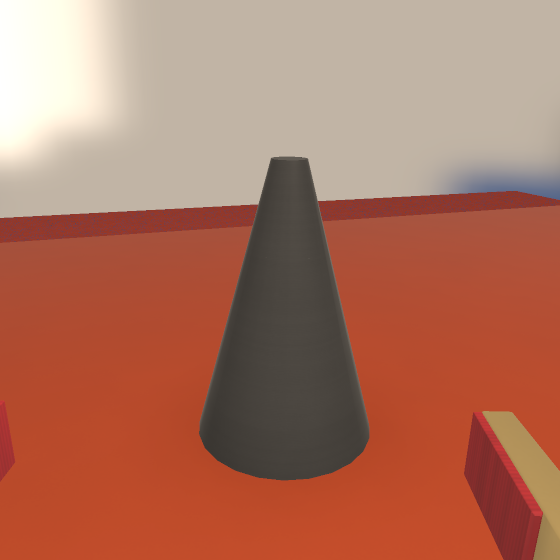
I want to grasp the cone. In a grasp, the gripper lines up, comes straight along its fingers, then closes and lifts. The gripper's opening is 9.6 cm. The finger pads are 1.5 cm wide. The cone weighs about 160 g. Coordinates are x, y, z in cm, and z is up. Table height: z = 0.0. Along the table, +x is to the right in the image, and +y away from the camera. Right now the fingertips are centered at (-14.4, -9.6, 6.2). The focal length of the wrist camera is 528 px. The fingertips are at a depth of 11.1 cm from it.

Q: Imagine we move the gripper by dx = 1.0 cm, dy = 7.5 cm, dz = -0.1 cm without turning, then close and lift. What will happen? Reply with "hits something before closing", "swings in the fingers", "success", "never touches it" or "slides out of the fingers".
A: never touches it

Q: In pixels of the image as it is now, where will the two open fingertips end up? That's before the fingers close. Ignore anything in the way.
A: (144, 305) and (423, 311)

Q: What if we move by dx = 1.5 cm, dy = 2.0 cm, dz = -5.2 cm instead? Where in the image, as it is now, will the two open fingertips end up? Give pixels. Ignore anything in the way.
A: (128, 548) and (474, 558)

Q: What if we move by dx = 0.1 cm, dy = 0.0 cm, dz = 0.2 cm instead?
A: (14, 422) and (474, 434)
